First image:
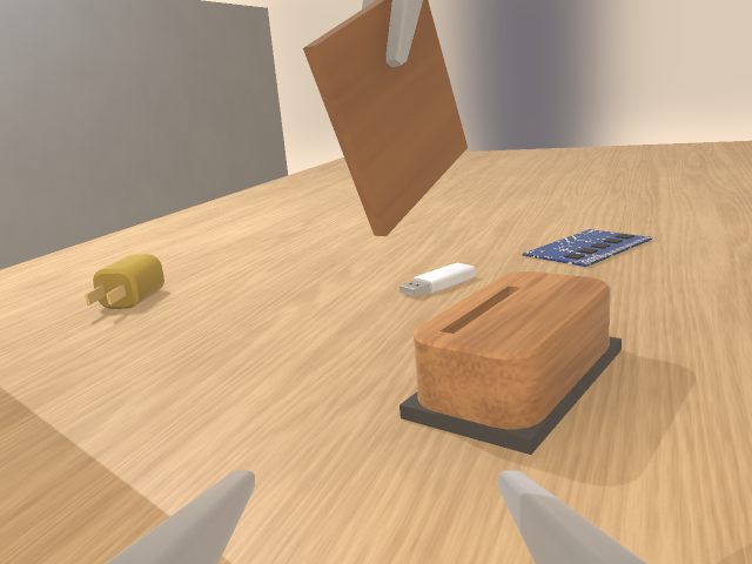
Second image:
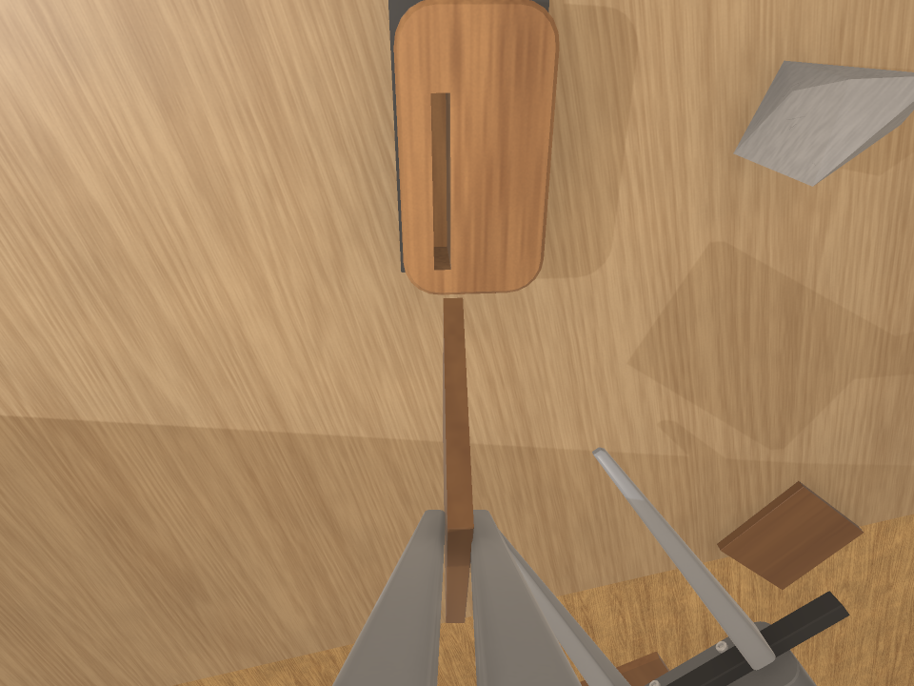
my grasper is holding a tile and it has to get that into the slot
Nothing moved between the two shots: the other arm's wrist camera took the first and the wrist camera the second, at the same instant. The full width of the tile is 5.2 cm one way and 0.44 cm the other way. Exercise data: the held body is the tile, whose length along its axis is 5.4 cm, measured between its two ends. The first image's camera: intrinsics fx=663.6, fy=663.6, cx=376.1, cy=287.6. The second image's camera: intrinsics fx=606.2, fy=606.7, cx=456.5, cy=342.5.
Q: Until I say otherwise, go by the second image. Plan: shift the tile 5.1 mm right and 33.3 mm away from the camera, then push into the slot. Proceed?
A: Not yet. That move goes the wrong way. Swing the tile's tail end 5 deg right and 20 deg toward the camera, pivoting on its leading end. Shift the tile 5.1 mm right and 33.3 mm toward the camera. Then slide it straight in.
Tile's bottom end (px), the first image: (424, 189)
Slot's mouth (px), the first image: (483, 307)
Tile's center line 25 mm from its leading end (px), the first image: (400, 112)
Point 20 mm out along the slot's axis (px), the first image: (481, 254)
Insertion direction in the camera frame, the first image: [0.08, 0.95, 0.30]
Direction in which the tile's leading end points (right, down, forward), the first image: [0.32, 0.79, 0.52]
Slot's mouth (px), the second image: (441, 187)
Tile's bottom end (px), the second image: (451, 369)
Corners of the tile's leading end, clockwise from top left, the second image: (443, 297), (462, 297), (457, 424), (442, 425)
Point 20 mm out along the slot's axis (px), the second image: (445, 206)
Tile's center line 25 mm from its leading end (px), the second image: (453, 454)
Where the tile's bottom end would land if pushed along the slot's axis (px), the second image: (441, 290)
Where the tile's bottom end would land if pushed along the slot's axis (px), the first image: (433, 339)
